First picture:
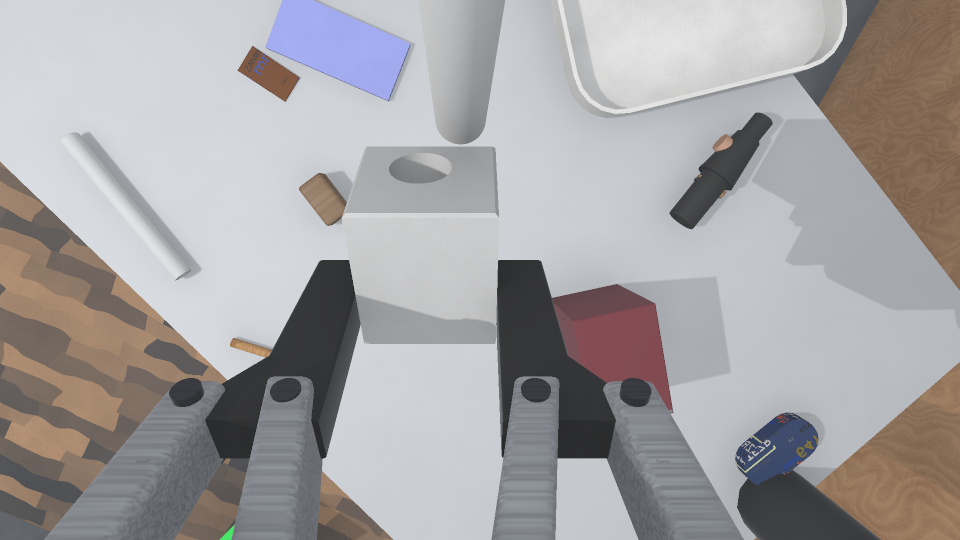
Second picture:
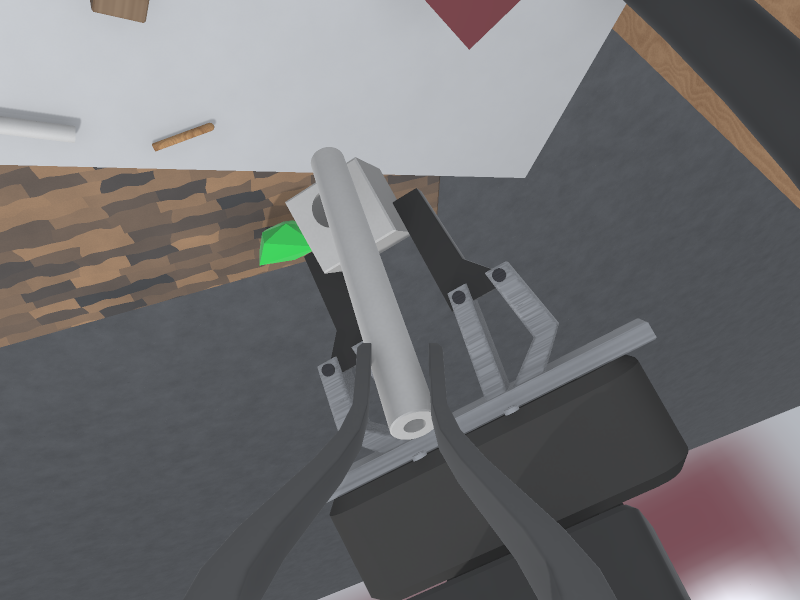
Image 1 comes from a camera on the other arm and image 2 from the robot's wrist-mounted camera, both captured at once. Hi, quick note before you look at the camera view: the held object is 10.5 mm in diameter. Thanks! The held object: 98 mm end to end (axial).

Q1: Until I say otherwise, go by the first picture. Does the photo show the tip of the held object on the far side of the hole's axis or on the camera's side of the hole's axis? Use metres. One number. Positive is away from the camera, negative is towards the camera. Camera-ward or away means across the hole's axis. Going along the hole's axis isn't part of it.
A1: +0.0111
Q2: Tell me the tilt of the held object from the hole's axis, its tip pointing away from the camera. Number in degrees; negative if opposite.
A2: +49.2
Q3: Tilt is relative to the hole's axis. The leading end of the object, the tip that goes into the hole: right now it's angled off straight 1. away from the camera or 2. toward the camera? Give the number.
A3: 1
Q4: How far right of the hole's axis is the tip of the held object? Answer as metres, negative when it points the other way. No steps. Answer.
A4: +0.0085
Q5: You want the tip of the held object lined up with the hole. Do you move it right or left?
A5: Left
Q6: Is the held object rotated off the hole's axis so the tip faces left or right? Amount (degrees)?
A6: Right, 1.1°
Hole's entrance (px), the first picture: (420, 167)
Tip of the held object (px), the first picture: (460, 119)
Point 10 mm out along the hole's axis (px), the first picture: (417, 119)
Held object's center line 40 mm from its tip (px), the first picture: (461, 32)
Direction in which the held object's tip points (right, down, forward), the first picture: [-0.03, 0.04, 1.00]
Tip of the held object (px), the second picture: (327, 161)
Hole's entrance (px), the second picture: (330, 208)
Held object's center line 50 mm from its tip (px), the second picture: (363, 269)
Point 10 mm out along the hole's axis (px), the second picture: (319, 206)
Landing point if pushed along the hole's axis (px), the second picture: (332, 163)
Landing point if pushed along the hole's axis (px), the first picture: (461, 141)
